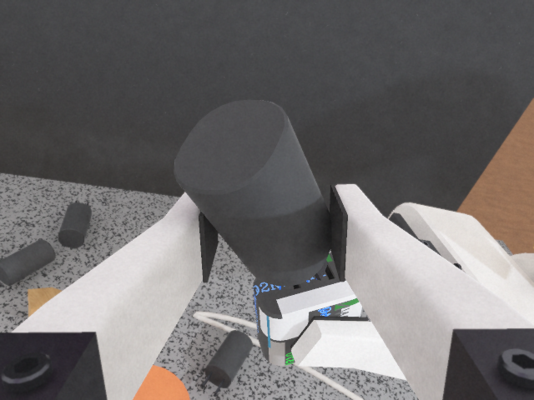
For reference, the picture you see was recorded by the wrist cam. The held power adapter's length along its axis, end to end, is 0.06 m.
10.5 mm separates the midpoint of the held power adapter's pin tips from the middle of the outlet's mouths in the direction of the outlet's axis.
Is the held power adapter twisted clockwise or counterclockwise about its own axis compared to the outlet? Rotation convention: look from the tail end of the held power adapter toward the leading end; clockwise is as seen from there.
clockwise
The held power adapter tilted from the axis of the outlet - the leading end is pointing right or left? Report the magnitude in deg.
right, 17 degrees
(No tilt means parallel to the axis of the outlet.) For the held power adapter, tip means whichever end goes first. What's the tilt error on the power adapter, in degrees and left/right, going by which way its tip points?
17° right
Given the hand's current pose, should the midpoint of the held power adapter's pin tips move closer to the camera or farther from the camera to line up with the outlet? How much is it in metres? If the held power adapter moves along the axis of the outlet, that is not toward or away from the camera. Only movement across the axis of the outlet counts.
farther, 0.005 m
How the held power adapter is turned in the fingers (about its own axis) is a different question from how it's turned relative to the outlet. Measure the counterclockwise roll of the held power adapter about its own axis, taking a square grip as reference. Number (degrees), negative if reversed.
-24
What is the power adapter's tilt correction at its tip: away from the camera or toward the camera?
The tip needs 10° toward the camera.
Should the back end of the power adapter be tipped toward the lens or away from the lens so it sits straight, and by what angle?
Away from the lens, 10°
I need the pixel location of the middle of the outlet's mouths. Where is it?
[311, 275]
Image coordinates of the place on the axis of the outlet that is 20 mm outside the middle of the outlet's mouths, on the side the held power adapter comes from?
[313, 236]
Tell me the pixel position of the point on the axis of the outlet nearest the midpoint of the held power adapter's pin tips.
[312, 256]
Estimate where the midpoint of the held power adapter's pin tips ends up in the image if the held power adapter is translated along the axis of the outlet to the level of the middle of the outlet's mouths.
[304, 286]
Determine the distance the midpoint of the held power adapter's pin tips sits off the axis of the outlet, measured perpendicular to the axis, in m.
0.006 m
